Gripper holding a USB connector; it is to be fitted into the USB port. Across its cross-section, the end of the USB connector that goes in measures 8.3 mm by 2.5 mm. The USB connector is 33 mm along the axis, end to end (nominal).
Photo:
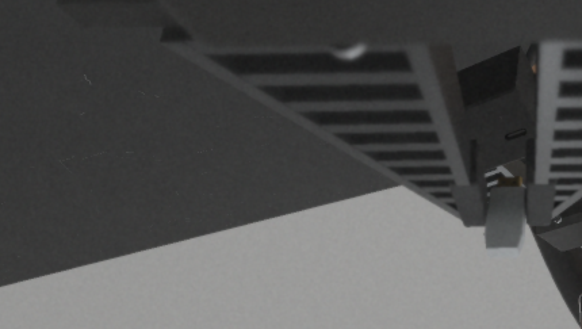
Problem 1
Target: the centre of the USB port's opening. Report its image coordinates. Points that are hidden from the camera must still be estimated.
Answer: (515, 134)
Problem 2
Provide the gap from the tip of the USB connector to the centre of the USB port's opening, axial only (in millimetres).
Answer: 21.0
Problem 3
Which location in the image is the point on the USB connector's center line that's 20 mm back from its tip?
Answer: (506, 220)
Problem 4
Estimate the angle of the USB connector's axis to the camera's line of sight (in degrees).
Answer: 40
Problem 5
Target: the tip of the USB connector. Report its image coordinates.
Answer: (510, 178)
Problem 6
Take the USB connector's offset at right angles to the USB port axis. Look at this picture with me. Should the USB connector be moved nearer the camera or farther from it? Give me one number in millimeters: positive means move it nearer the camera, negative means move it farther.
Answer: +3.5 mm
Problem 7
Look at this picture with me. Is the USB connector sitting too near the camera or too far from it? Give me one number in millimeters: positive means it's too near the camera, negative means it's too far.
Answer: -3.5 mm
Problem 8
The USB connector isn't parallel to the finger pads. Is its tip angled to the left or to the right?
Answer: Right
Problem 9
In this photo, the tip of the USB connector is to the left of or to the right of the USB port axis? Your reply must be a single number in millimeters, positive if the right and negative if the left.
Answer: -0.4
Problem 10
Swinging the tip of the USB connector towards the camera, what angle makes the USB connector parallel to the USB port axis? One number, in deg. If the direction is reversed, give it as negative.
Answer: -1
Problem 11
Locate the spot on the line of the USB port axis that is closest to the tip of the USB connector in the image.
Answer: (512, 170)
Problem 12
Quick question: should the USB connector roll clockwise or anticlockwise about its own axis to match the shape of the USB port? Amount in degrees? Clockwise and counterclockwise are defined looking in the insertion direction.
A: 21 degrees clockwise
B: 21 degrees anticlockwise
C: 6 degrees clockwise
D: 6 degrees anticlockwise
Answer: B
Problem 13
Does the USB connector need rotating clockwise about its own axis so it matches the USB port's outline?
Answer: No
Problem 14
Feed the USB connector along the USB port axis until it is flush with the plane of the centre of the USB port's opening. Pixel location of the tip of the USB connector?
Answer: (514, 142)
